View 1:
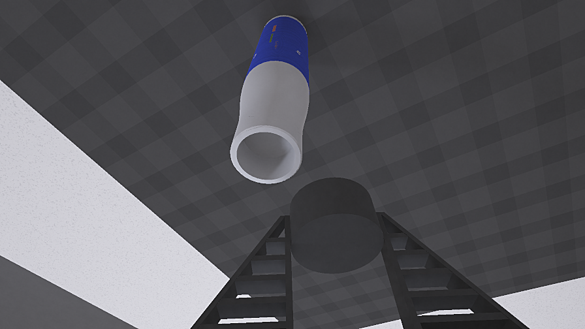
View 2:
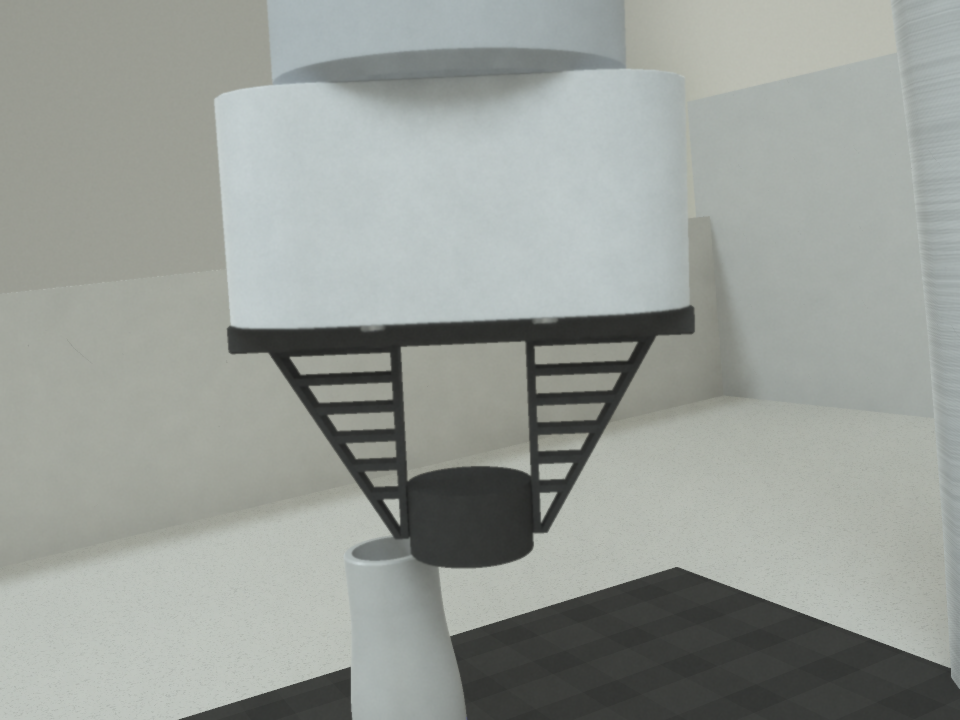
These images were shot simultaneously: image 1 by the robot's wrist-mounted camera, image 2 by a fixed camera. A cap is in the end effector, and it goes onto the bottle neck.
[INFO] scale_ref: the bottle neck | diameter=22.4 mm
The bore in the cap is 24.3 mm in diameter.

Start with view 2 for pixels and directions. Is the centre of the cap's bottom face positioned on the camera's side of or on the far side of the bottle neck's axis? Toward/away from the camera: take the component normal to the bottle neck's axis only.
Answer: Camera's side
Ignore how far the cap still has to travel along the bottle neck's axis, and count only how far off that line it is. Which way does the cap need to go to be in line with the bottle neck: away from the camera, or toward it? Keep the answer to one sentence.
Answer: It needs to go away from the camera.
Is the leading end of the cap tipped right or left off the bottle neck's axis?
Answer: Left
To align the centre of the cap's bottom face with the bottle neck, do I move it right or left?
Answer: Left
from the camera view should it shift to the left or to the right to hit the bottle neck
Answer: to the left
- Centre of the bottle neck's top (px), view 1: (266, 157)
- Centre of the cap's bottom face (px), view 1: (330, 208)
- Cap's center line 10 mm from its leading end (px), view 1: (334, 231)
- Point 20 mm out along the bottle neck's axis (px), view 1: (259, 202)
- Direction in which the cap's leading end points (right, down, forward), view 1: [-0.03, -0.60, 0.80]
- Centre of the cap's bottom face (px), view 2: (472, 549)
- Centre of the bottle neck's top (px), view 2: (389, 548)
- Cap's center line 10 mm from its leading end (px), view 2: (470, 505)
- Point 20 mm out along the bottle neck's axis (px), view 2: (380, 467)
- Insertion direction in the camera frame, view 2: [0.10, 0.99, 0.12]
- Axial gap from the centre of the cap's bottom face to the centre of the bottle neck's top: 3.6 mm
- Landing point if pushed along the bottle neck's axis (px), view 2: (473, 564)
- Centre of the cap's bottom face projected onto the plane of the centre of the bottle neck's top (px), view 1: (329, 201)
